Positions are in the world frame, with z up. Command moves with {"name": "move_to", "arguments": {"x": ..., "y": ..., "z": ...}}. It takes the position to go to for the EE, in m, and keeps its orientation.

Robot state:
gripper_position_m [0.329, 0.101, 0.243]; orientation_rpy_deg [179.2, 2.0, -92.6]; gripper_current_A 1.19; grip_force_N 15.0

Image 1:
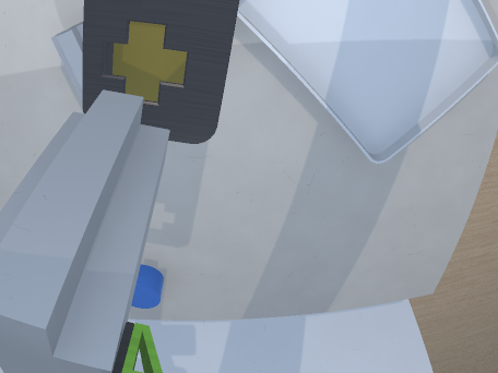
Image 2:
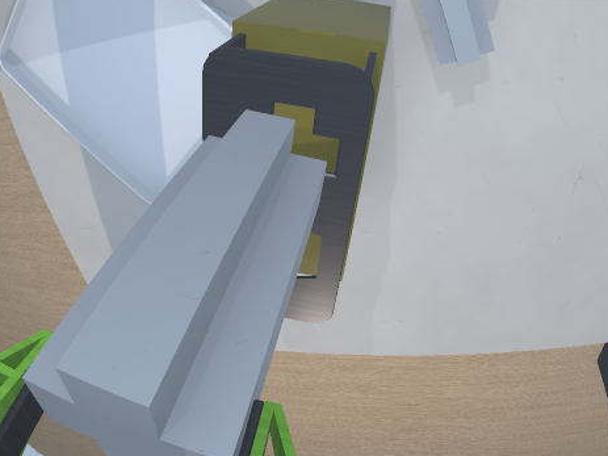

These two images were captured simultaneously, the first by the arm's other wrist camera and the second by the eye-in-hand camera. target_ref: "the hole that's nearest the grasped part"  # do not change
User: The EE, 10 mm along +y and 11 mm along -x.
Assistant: {"name": "move_to", "arguments": {"x": 0.318, "y": 0.111, "z": 0.243}}
